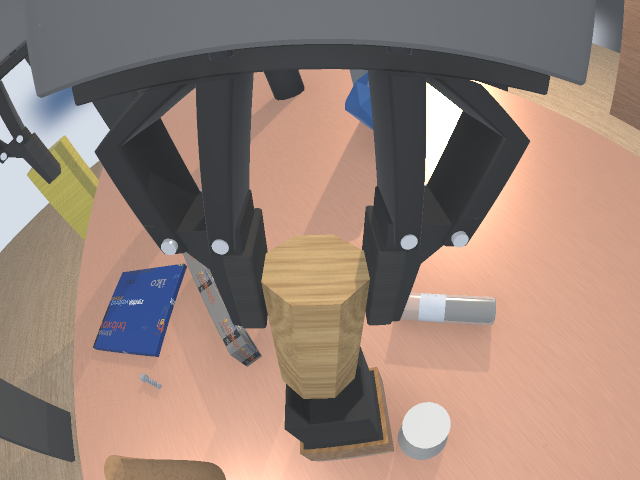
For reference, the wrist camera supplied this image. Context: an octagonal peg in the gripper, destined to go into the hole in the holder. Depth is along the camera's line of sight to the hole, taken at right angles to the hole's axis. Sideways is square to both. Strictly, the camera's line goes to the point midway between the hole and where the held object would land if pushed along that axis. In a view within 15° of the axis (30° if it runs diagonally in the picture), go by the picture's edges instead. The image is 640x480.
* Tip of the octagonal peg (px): [318, 366]
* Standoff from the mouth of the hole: 6.9 mm
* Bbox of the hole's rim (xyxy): [289, 355, 361, 421]
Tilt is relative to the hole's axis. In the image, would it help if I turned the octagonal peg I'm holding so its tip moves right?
Yes
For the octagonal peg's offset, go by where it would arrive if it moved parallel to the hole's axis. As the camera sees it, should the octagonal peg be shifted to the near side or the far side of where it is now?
the near side
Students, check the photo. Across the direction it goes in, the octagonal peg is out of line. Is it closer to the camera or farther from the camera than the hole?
Farther
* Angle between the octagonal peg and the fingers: 0.0°
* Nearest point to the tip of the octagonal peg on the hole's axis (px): [320, 381]
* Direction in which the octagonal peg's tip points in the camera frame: [0.01, 0.80, 0.60]
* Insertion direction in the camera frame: [0.28, 0.76, 0.59]
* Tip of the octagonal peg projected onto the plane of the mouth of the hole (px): [322, 373]
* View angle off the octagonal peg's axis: 29.5°
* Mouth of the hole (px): [324, 387]
